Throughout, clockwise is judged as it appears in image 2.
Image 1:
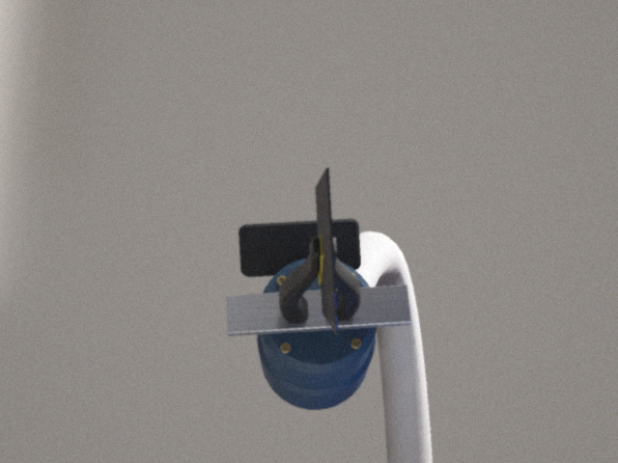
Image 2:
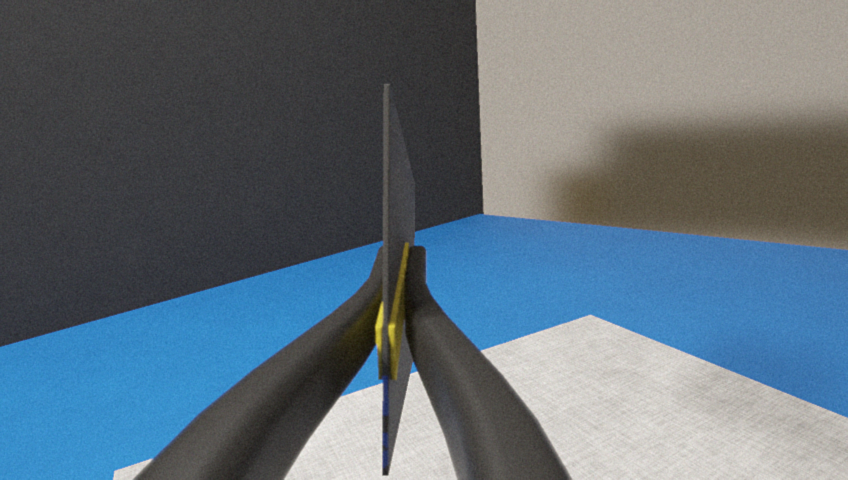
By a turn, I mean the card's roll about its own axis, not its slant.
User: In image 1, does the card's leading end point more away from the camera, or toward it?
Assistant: Toward
